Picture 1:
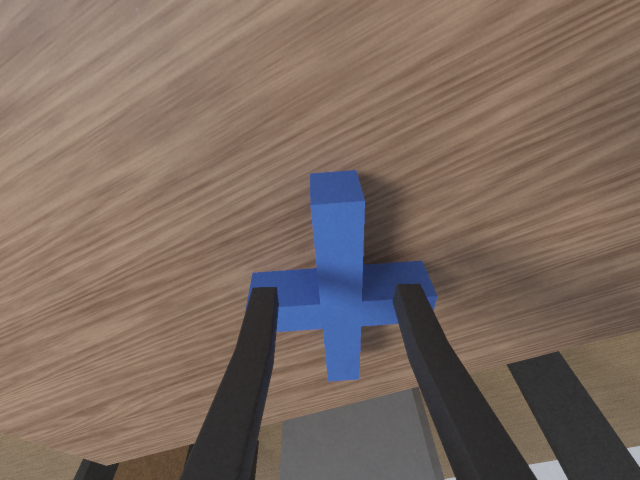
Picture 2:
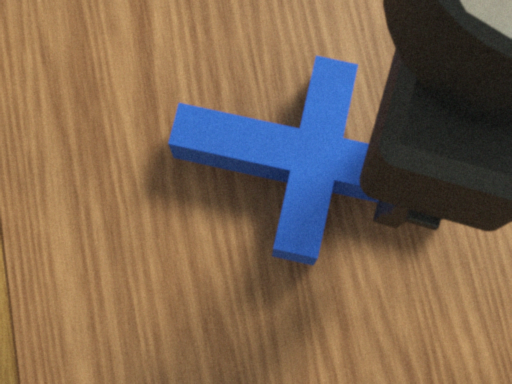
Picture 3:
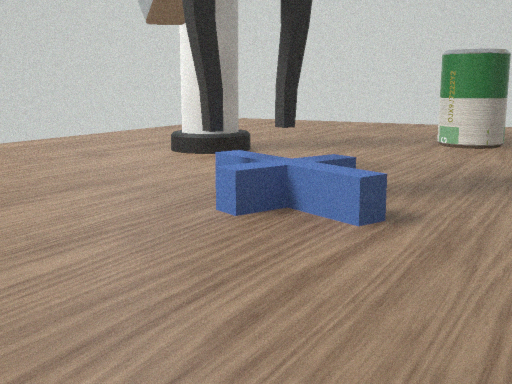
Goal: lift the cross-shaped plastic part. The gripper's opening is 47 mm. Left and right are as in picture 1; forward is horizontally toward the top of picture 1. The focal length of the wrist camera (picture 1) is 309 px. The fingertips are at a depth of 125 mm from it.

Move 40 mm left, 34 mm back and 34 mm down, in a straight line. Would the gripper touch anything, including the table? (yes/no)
yes

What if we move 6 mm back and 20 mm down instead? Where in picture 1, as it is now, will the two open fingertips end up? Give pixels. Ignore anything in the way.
(282, 271) and (383, 269)

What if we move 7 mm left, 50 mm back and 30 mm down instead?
(277, 314) and (358, 312)
